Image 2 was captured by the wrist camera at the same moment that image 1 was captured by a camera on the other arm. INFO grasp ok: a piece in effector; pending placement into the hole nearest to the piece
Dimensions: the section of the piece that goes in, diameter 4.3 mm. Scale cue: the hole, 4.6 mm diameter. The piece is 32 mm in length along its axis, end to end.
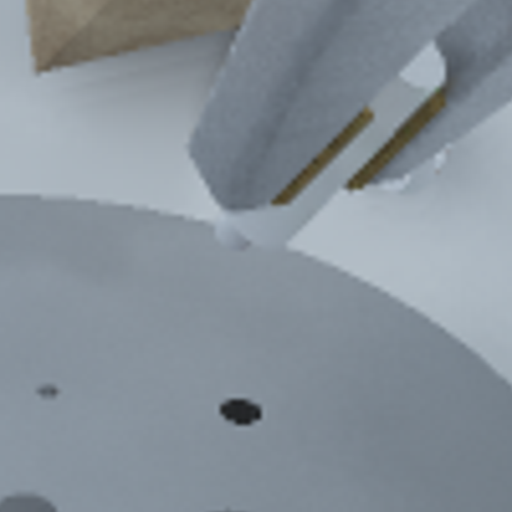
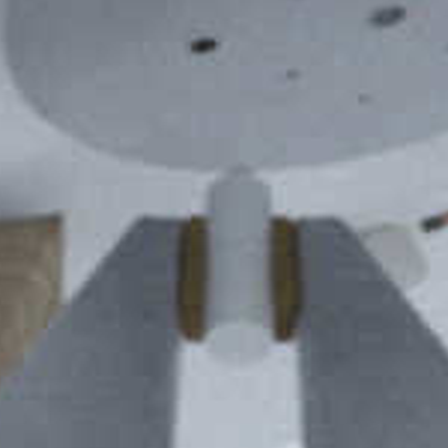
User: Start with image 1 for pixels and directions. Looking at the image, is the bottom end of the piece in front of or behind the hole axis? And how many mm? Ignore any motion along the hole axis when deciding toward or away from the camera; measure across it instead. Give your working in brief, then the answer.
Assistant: Image 1: tip at (231, 235), hole at (240, 411)
Image 2: tip at (238, 177), hole at (203, 46)
Let g be the gap along the axis, d the offset away from image 1's camera, and s the offset to the right in image 1
s ≈ -3.1 mm
In image 1 it looks 17.6 mm out along the axis: 0.82 g + 0.58 d = 17.6
In image 2 it looks 1.5 mm across the axis (right is positive): -0.77 d - 0.63 s = 1.5
Solving: g = 21.0 mm, d = 0.6 mm
=> Behind, 0.6 mm
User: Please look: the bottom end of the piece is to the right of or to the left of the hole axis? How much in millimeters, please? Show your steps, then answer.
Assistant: Tip at (231, 235), hole at (240, 411)
Gap along the axis ≈ 21.1 mm
Pushed straight in, it lands at (211, 404)
Its miss has a component of 29.3 px to the left
Scale that way ≈ 9.34 px/mm
Offset = 29.3 / 9.34 = 3.1 mm
=> Left, 3.1 mm
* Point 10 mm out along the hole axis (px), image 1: (250, 332)
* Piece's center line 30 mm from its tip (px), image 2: (238, 329)
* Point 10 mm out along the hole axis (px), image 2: (214, 103)
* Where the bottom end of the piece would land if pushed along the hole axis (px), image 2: (214, 53)
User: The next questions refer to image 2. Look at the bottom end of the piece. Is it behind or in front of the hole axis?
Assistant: Behind
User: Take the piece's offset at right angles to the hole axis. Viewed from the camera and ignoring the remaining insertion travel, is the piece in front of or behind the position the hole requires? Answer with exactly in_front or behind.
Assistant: behind
